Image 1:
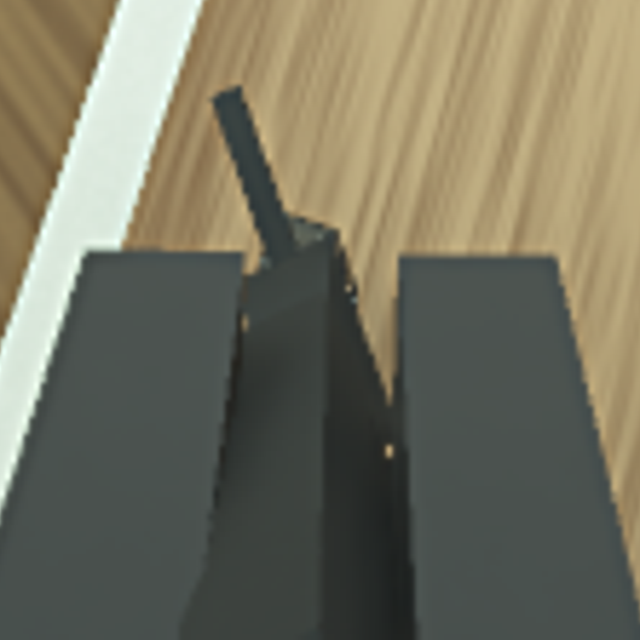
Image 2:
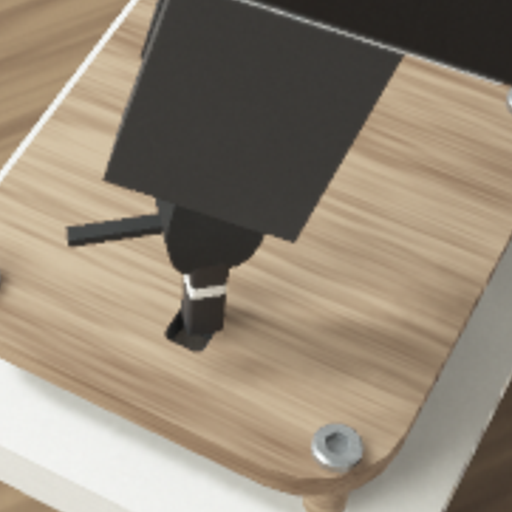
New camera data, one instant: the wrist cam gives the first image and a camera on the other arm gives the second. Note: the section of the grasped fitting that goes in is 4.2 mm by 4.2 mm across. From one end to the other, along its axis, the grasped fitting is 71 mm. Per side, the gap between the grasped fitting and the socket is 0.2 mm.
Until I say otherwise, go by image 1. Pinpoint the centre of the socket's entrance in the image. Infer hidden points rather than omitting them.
(298, 259)
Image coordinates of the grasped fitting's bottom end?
(320, 274)
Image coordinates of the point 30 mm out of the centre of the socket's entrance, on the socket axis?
(286, 387)
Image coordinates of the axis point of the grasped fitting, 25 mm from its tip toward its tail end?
(315, 379)
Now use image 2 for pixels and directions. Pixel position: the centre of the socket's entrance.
(191, 329)
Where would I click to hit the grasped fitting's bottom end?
(201, 319)
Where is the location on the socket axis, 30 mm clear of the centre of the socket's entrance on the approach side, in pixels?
(204, 160)
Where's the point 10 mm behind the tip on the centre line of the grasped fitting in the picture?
(206, 268)
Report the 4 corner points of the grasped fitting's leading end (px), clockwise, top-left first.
(180, 307), (215, 302), (223, 332), (187, 337)
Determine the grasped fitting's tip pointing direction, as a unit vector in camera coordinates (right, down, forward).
[0.05, 0.55, 0.83]
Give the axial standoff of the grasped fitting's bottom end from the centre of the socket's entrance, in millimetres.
0.1
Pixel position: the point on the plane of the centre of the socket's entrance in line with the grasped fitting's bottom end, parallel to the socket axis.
(201, 320)
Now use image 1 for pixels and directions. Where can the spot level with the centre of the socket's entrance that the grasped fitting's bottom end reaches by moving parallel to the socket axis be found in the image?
(320, 273)
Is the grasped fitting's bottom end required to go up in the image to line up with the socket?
Yes
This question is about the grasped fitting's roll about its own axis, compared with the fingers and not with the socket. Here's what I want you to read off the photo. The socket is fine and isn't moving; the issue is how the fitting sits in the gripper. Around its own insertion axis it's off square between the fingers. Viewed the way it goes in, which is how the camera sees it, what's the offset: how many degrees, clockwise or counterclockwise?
24 degrees counterclockwise
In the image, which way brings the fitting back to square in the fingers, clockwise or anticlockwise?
clockwise
